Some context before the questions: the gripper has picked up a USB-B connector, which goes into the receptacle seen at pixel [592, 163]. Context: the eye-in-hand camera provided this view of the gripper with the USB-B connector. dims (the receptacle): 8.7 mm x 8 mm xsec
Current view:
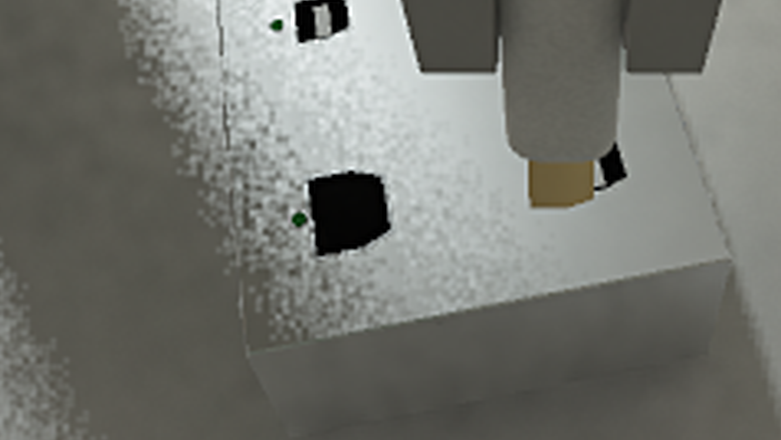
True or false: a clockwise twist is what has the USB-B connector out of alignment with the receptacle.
True
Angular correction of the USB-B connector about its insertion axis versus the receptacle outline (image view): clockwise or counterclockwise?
counterclockwise
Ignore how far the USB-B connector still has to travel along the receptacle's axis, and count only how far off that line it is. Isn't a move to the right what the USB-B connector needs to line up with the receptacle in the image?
Yes
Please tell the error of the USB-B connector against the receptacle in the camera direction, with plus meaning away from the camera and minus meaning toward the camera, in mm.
-13.8 mm
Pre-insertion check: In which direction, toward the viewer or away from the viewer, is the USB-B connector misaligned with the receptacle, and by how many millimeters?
Toward the viewer, 13.8 mm
